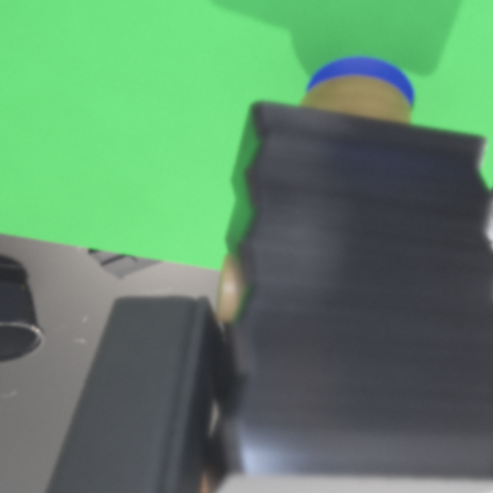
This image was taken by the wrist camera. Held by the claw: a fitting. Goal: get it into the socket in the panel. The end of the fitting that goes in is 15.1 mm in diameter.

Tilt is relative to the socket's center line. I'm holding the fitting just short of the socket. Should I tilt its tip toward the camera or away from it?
Away from the camera.
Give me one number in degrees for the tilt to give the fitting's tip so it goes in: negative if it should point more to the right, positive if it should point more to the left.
-2.0°
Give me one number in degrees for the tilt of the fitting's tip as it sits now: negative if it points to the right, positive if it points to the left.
+2.0°
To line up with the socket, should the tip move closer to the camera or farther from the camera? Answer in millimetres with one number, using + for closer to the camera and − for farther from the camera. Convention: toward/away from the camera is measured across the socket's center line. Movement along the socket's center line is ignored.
-2.0
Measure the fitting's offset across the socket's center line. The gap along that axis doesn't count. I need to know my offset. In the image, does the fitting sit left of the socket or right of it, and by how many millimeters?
Left of it, 0.8 mm
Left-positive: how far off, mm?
0.8 mm
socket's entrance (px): [360, 99]
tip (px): [354, 109]
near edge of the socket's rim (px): [361, 56]
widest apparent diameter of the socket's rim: 110 px
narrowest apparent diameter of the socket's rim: 81 px
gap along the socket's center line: 4.3 mm
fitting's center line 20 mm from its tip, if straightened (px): [349, 228]
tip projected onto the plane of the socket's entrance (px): [354, 88]
